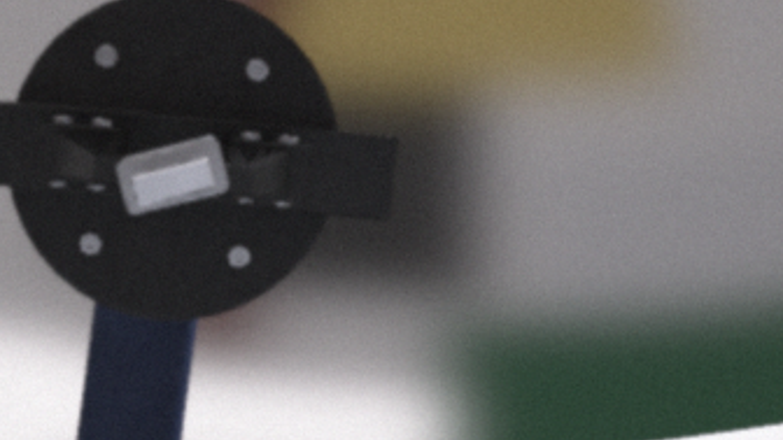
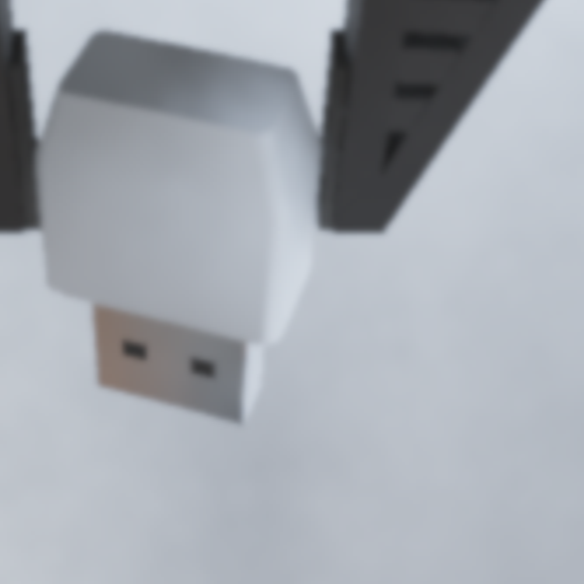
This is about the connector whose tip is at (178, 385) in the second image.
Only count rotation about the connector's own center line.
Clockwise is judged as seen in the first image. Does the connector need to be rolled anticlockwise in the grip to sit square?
No
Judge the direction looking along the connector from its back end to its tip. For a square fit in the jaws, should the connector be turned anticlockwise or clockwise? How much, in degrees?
Anticlockwise, 19°
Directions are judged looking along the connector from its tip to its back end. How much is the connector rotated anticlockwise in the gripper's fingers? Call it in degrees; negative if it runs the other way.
+19
